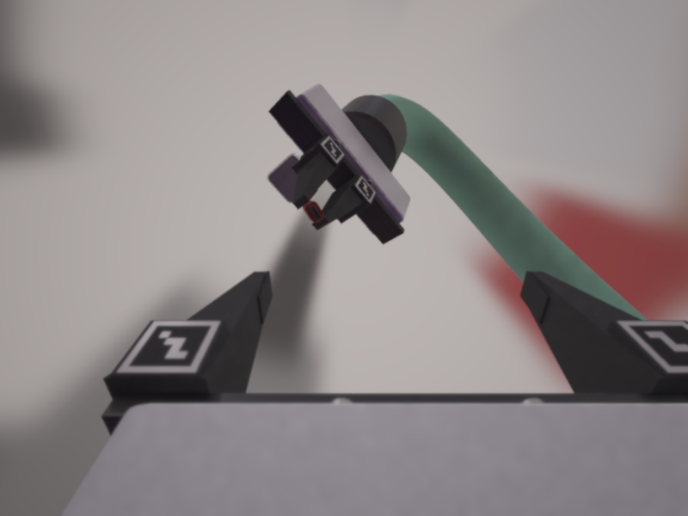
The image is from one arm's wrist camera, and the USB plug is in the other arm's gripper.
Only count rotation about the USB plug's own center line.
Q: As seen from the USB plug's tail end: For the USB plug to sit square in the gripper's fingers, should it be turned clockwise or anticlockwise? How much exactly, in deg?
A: 10 deg clockwise
